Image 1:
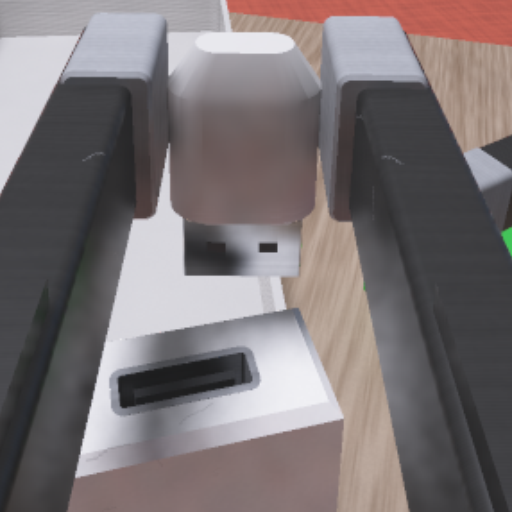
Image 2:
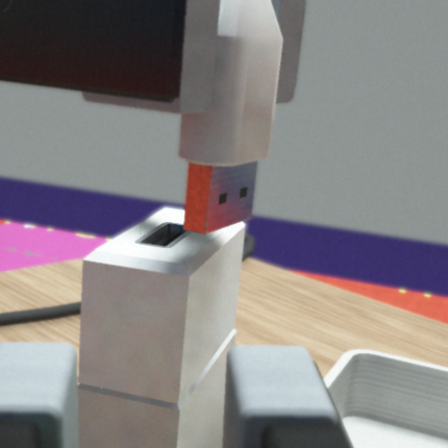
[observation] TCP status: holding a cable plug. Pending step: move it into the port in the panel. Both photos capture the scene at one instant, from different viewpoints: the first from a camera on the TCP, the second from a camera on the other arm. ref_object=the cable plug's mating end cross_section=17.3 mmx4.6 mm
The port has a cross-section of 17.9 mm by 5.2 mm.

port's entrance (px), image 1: (185,379)
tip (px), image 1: (241,266)
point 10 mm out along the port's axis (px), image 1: (183,322)
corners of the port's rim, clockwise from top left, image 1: (116,376), (244,351), (253,382), (120,409)
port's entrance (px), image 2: (167,234)
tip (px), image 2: (218,224)
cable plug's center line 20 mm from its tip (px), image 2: (229,107)
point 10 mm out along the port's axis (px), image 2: (171,183)
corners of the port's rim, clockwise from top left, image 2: (139,242), (168,223), (192,226), (165,246)
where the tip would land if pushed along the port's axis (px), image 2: (215,257)
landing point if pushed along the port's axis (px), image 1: (241,298)
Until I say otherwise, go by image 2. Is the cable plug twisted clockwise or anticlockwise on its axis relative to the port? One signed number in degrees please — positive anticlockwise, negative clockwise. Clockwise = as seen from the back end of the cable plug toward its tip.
-14
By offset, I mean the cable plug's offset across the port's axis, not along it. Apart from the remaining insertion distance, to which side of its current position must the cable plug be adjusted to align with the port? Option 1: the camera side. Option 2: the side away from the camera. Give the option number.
2
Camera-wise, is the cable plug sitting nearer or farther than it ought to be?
nearer
